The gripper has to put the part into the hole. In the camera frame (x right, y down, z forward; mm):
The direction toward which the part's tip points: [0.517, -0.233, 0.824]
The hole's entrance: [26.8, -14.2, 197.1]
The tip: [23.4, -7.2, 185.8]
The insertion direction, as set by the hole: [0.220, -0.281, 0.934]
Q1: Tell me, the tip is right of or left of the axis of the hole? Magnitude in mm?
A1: 0 mm

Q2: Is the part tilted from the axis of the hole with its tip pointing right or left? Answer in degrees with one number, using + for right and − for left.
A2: 18.4

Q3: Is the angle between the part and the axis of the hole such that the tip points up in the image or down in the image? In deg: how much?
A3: down, 0.8°

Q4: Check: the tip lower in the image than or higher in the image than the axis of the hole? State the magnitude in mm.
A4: lower, 3 mm
